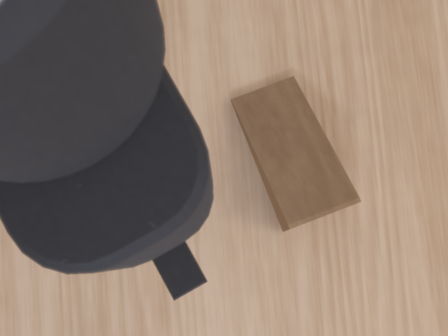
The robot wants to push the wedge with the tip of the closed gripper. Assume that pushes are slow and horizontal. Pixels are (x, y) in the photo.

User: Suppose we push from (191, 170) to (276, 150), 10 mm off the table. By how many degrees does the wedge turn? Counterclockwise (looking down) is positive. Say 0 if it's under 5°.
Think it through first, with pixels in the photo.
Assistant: In the photo, it goes mostly right.
The center of mass is at (297, 167).
The push's line passes above the center of mass.
Pushing right, above the center of mass, turns it clockwise.
Answer: -19
